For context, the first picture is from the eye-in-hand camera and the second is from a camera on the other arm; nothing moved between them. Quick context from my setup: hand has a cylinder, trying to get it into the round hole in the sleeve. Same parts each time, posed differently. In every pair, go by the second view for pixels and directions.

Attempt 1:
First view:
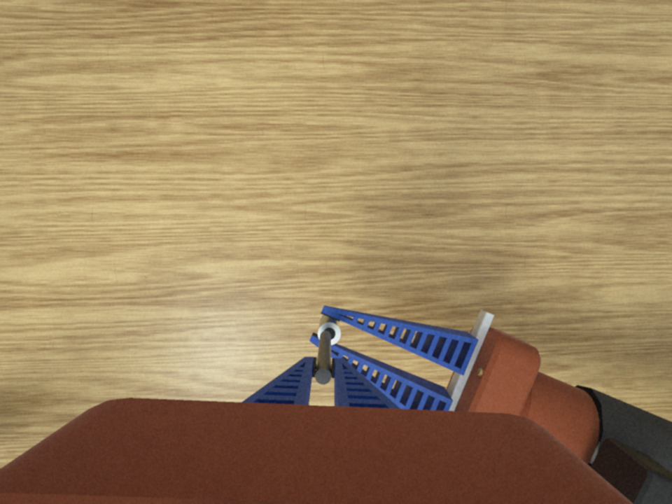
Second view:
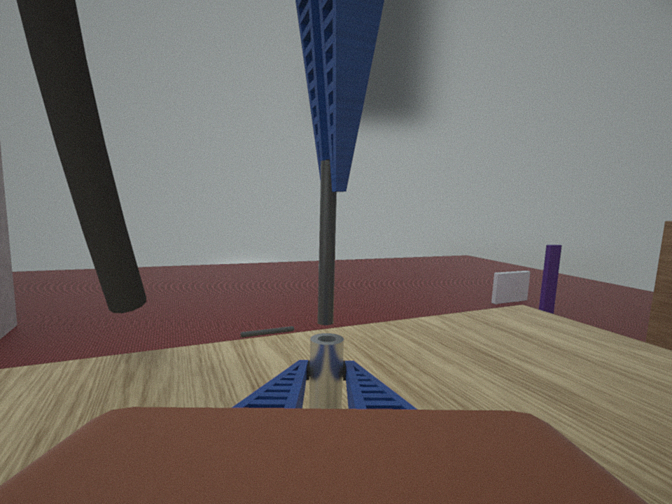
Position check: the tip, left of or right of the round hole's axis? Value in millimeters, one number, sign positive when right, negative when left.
-0.9
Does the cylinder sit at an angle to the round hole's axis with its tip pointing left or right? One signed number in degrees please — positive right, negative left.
0.0
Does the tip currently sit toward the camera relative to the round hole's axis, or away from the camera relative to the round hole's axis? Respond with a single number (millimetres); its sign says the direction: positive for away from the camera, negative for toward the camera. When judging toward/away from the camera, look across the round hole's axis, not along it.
2.3
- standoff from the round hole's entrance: 6.6 mm

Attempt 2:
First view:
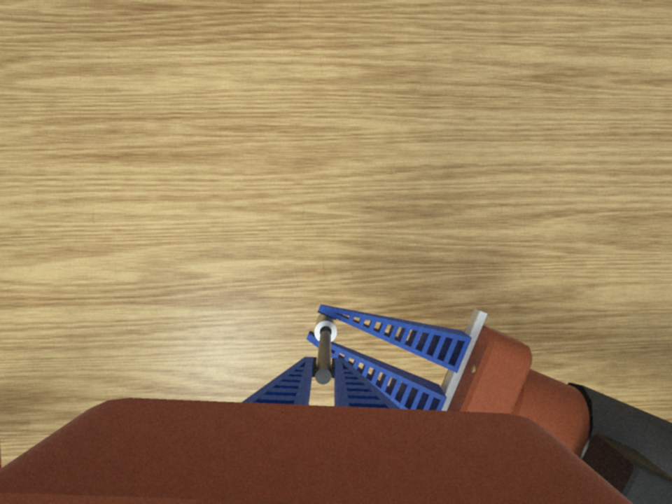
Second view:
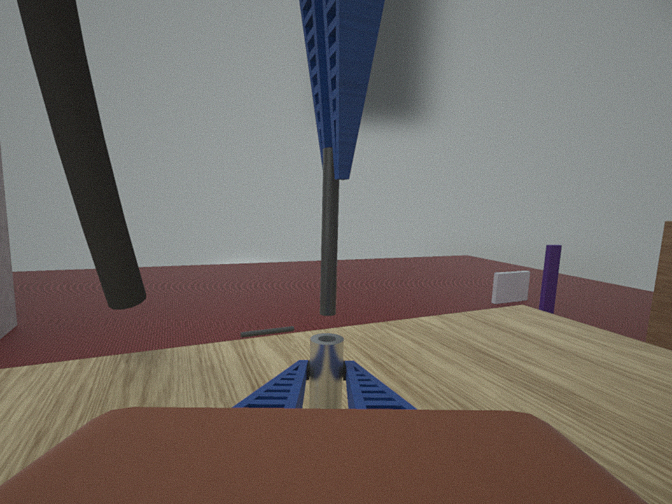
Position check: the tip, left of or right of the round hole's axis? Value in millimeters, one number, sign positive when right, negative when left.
0.0
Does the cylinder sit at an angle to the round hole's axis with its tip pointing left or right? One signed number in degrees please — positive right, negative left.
0.0
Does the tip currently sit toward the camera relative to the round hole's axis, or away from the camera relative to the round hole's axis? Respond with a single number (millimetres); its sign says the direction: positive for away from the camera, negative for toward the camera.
0.0
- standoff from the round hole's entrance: 11.5 mm
